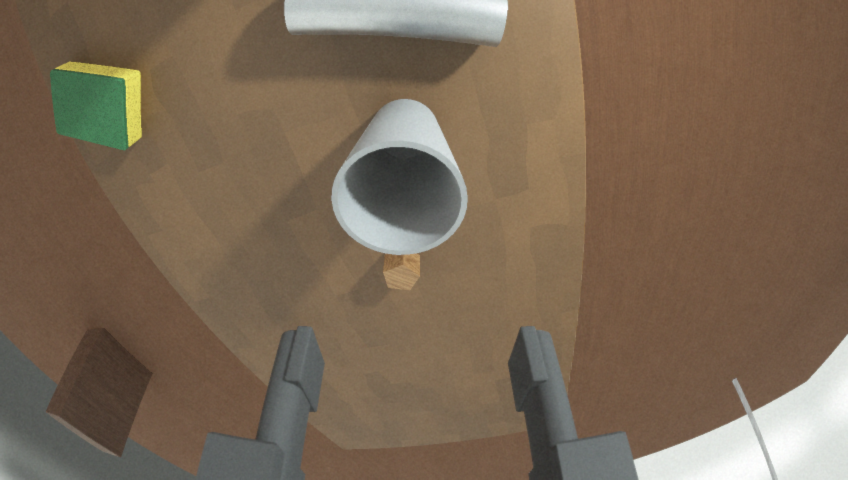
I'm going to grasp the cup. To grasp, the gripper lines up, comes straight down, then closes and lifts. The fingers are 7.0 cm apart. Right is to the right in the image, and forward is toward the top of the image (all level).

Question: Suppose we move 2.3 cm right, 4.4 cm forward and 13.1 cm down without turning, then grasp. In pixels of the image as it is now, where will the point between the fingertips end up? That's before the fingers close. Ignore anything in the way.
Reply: [455, 101]

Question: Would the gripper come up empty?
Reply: Yes.
